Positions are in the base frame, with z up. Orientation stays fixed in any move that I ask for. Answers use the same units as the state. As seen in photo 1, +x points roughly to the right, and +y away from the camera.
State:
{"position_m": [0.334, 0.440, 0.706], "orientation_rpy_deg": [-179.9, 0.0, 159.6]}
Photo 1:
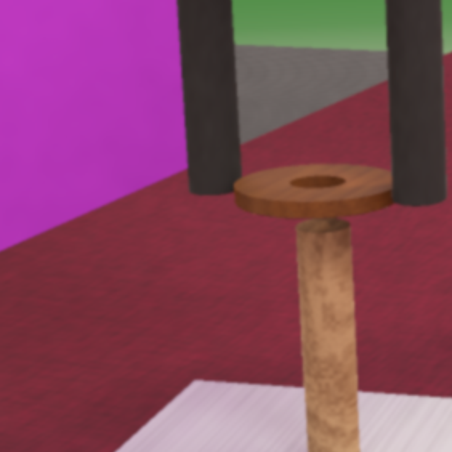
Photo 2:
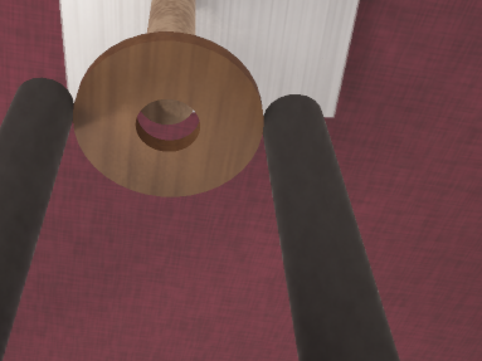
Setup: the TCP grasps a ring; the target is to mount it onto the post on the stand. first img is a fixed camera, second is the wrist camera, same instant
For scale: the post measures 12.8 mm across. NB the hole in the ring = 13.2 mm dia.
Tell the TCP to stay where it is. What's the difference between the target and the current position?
[0.000, 0.000, 0.000]
